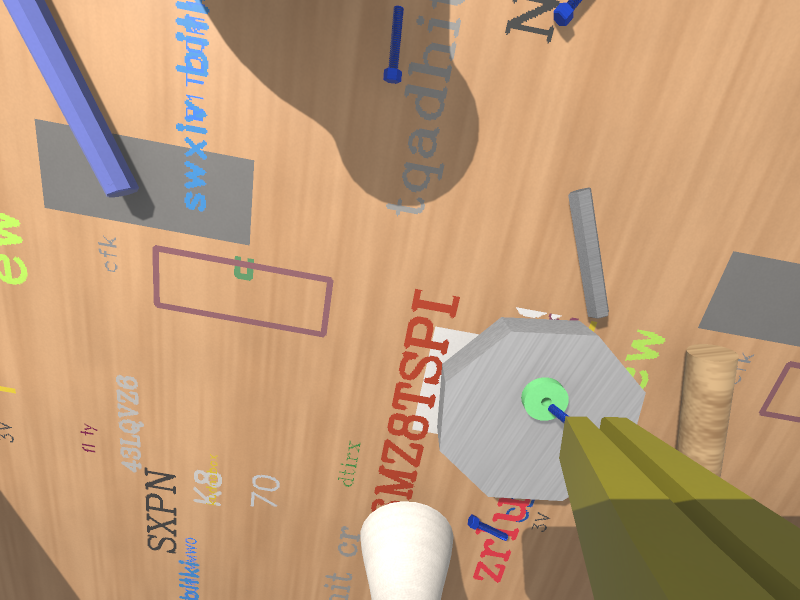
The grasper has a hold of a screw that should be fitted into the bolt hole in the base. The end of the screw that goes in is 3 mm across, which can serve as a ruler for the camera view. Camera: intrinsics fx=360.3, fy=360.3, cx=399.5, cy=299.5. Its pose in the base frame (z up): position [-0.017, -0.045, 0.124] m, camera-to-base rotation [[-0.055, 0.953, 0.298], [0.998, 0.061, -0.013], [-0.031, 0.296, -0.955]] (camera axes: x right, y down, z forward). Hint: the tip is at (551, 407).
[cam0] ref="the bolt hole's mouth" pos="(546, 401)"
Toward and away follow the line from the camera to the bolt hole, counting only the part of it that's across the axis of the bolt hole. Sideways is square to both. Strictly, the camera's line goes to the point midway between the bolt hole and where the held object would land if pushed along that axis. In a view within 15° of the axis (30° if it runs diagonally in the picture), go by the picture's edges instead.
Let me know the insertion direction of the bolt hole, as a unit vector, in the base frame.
[0.00, 0.00, -1.00]

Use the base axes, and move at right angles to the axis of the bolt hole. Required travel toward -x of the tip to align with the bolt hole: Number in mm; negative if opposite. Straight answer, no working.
1.7

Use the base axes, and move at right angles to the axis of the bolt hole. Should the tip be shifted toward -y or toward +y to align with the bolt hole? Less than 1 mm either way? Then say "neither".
-y

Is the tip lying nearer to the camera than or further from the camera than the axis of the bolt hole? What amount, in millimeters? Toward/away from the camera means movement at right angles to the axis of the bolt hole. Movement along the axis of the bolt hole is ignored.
2.4 mm further

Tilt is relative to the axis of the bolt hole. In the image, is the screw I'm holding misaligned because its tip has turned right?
No

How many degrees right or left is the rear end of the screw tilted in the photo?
16° right.

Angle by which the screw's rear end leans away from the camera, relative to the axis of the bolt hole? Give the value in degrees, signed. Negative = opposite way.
12

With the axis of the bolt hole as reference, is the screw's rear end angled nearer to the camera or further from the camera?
further

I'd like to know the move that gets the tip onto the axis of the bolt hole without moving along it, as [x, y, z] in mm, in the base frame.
[-1.7, -1.8, 0.0]

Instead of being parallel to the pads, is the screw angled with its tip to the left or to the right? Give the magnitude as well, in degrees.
20° left

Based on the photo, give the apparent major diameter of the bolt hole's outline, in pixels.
11

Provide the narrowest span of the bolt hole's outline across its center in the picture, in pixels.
9

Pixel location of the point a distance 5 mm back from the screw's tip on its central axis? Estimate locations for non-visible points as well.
(562, 416)

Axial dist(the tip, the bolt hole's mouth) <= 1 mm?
yes

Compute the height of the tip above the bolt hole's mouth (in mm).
0.6

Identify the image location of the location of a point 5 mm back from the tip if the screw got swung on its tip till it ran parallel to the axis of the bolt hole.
(557, 416)

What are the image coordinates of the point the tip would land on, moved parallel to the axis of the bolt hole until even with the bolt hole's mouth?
(550, 406)

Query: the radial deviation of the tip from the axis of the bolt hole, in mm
2.4
